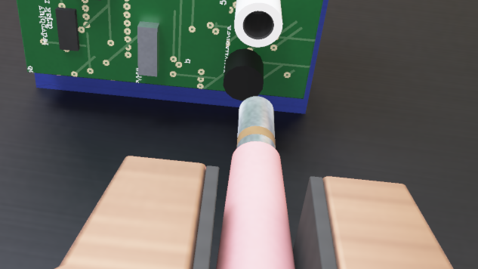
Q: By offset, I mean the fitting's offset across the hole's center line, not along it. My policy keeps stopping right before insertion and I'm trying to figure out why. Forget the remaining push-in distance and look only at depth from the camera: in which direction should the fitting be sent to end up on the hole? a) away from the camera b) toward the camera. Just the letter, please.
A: b

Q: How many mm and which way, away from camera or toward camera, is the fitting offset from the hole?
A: 1 mm away from the camera.

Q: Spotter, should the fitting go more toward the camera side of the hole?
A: Yes
